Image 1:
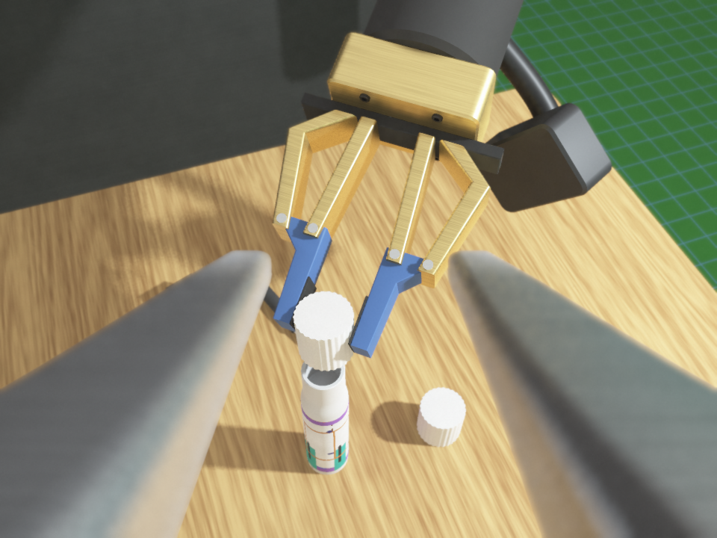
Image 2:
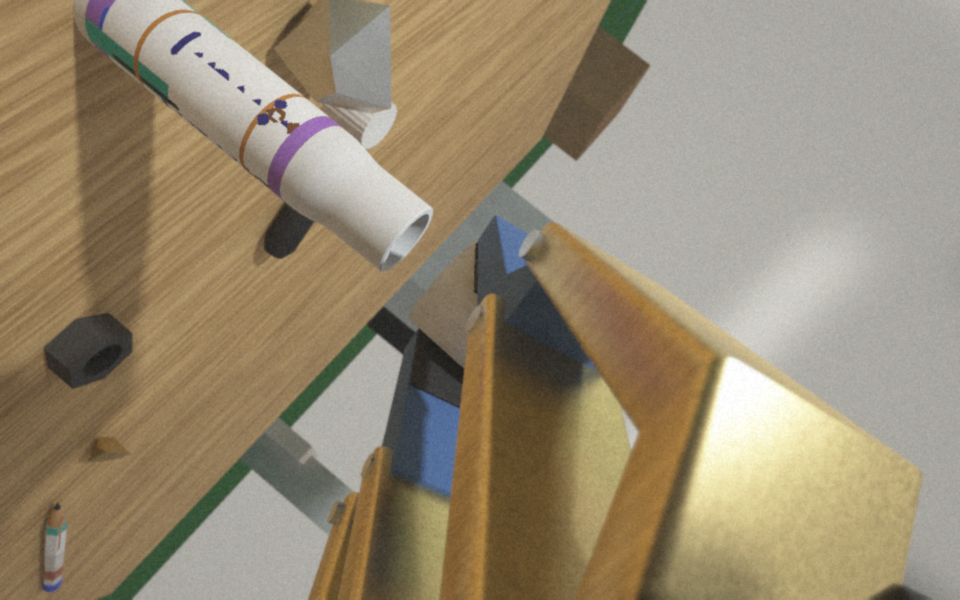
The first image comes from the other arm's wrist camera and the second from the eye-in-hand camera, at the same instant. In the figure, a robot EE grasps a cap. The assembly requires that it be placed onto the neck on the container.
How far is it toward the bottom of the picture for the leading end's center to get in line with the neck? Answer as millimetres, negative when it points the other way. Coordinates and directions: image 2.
-1.6

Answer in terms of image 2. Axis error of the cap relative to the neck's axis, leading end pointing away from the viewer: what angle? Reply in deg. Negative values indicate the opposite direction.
0

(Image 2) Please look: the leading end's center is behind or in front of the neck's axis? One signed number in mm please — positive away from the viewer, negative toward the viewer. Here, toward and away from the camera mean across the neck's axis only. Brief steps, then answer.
Image 2: leading end at (444, 279), neck at (407, 240)
Image 1: leading end at (326, 346), neck at (323, 369)
Let g be the gap along the axis, d the offset away from image 2's camera, and s the offset downward in image 2
s ≈ 1.6 mm
In image 2 it looks 12.6 mm out along the axis: 0.97 g + 0.23 d = 12.6
In image 1 it looks 2.2 mm across the axis (right is positive): -0.78 d - 0.63 s = 2.2
Solving: g = 14.0 mm, d = -4.1 mm
Answer: -4.1

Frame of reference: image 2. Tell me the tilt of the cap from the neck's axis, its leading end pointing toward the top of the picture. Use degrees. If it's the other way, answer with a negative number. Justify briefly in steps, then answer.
Leading end at (444, 279)
10 mm back along its center line: (475, 307)
If it were straight, that would be at (477, 305)
The difference has a component of 2.0 px toward the bottom of the picture
At about 4.19 px/mm, that's 2.0 / 4.19 = 0.5 mm
Its back end leans asin(0.5 / 10) = 3° that way, so its leading end points toward the top of the picture
Answer: 3
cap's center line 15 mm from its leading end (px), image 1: (324, 327)
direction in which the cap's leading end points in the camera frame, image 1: [0.02, 0.63, 0.78]
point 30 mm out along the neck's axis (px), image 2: (501, 316)
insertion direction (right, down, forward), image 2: [-0.78, -0.63, 0.06]
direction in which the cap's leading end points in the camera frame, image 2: [-0.75, -0.66, 0.06]
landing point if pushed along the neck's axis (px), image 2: (400, 243)
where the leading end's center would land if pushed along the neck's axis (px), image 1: (327, 362)

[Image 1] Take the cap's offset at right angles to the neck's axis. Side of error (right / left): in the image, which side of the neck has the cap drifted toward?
Right
